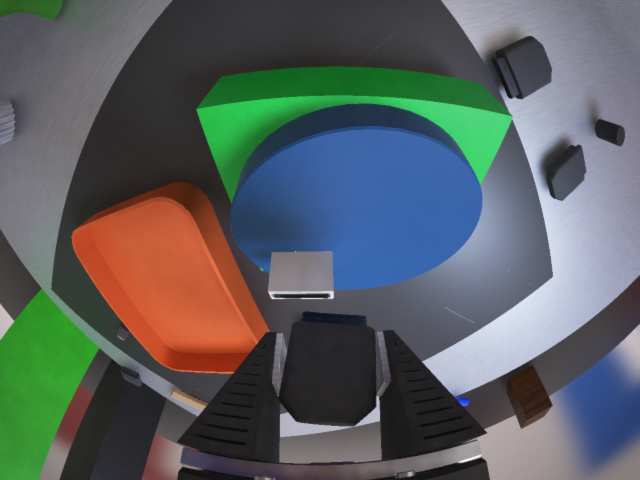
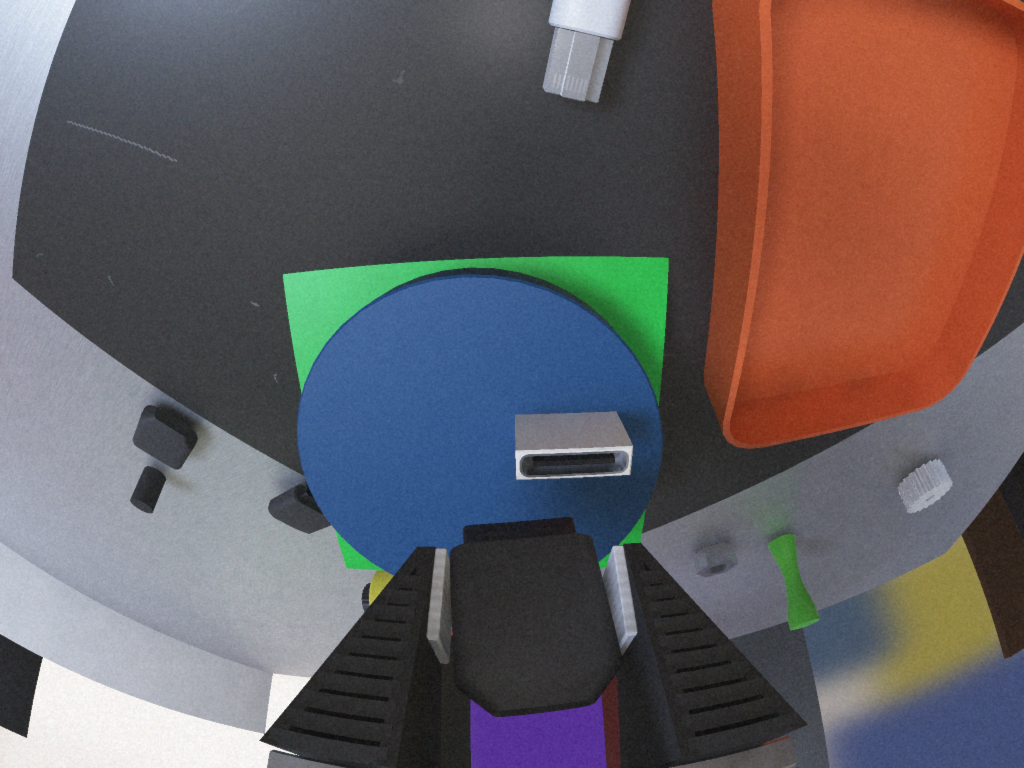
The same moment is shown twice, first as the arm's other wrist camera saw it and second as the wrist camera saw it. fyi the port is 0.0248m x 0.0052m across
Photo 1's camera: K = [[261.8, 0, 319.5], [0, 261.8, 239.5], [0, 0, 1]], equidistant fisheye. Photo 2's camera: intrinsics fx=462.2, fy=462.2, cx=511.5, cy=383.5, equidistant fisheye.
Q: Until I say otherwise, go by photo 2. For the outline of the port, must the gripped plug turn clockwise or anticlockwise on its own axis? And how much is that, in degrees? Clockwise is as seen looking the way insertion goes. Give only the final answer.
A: Anticlockwise, 1°
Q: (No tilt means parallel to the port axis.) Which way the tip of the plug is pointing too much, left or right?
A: It points too much to the left.
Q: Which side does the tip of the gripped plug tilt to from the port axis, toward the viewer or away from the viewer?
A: Toward
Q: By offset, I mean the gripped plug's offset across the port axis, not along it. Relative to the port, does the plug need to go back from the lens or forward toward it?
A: Forward toward the lens, 6.8 mm.
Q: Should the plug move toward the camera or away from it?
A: toward
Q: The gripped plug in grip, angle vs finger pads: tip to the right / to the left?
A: Left
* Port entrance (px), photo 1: (301, 295)
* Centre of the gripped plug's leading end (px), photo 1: (334, 316)
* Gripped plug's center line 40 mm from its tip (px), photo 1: (325, 421)
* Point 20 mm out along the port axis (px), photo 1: (300, 341)
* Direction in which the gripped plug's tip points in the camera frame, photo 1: [0.10, -0.63, 0.77]
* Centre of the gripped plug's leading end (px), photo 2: (518, 526)
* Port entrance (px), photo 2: (574, 464)
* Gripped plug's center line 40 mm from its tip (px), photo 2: (544, 705)
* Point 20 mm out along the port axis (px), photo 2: (587, 515)
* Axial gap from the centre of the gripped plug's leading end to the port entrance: 12.2 mm
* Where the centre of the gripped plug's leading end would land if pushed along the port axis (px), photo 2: (517, 495)
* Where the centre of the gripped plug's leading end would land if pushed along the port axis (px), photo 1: (333, 287)
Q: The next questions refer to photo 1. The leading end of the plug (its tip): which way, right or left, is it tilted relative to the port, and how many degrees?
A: Right, 6°
